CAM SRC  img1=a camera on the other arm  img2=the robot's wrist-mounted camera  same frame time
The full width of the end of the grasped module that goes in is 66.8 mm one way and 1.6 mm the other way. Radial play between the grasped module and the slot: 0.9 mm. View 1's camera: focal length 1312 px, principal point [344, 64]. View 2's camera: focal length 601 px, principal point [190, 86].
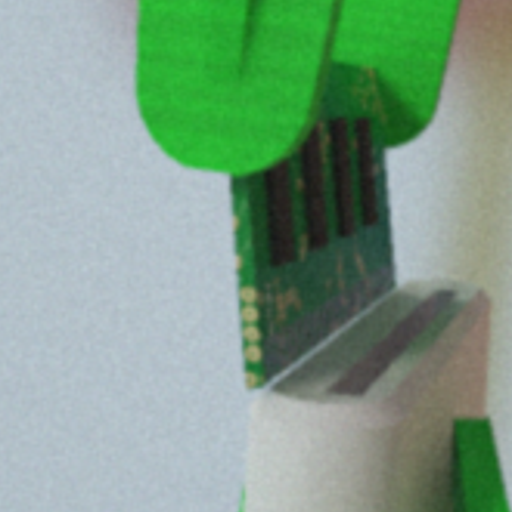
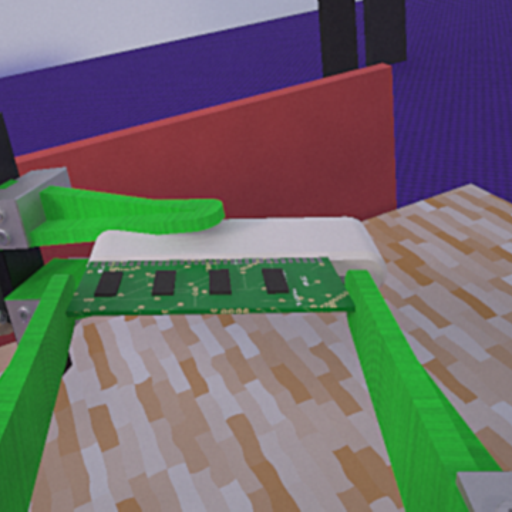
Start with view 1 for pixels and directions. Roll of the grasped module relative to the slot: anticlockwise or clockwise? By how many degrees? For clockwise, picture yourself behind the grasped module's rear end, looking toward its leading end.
0°
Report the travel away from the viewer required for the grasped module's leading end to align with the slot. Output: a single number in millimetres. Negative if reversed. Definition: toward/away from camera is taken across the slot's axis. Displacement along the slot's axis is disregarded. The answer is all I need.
3.0
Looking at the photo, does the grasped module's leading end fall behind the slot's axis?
no
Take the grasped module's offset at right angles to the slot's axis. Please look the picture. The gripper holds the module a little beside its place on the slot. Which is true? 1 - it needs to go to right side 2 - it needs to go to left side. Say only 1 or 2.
1
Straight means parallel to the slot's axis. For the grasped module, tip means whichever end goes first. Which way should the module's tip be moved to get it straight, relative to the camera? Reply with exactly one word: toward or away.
away
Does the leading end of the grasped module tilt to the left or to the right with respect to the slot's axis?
right
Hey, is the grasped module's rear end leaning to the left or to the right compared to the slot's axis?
left
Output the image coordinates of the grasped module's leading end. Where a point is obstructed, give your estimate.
[338, 328]
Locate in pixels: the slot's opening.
[407, 330]
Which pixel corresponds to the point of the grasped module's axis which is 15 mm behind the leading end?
[327, 194]
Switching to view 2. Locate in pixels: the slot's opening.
[224, 283]
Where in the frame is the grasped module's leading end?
[208, 261]
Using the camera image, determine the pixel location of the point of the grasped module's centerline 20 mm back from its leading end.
[209, 292]
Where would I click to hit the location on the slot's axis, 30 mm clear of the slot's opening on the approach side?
[229, 353]
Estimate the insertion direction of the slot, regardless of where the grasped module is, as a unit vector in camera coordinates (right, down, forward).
[0.02, -0.23, 0.97]
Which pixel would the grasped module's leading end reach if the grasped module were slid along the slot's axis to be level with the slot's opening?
[208, 261]
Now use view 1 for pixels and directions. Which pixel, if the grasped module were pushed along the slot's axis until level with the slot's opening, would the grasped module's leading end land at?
[337, 331]
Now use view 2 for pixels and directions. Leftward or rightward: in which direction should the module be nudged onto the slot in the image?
Rightward
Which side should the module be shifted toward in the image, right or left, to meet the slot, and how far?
Right, 4.2 mm
